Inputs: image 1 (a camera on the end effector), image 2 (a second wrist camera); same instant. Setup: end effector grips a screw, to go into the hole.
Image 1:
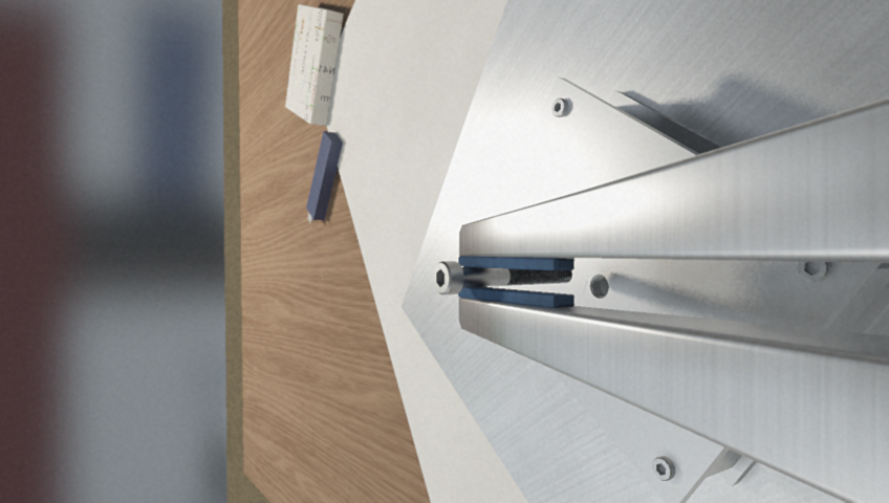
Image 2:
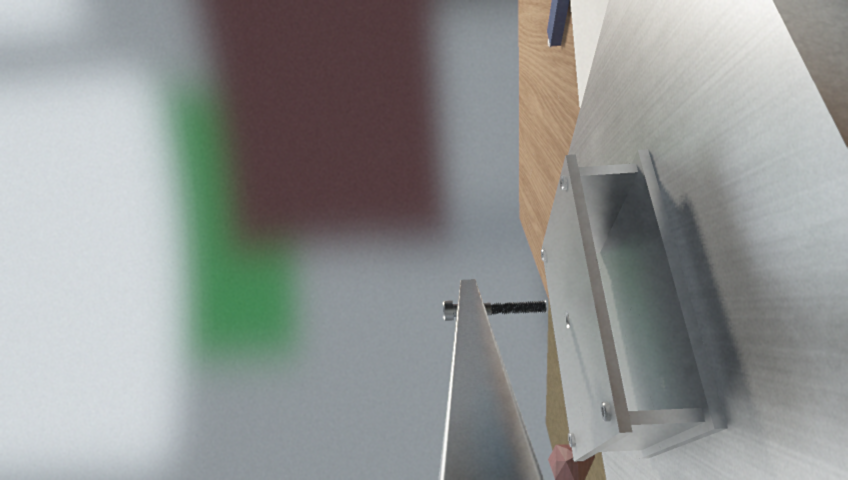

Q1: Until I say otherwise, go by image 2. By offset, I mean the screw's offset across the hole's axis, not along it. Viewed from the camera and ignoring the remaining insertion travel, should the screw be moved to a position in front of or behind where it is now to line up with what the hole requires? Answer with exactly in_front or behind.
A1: in_front
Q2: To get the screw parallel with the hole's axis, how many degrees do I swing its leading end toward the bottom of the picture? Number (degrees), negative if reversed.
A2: -0.7
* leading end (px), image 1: (566, 274)
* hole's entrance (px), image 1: (599, 286)
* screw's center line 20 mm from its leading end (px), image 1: (490, 276)
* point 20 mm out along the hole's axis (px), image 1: (528, 290)
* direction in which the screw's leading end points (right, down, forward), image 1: [0.85, 0.00, 0.53]
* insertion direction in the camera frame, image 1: [0.83, 0.00, 0.55]
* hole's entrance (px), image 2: (567, 319)
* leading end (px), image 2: (546, 306)
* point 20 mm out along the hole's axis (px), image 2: (500, 323)
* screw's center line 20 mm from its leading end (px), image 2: (480, 309)
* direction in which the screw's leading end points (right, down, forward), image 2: [1.00, -0.05, -0.07]
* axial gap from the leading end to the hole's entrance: 6 mm
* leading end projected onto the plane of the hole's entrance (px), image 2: (565, 305)
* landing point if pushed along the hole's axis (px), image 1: (585, 273)
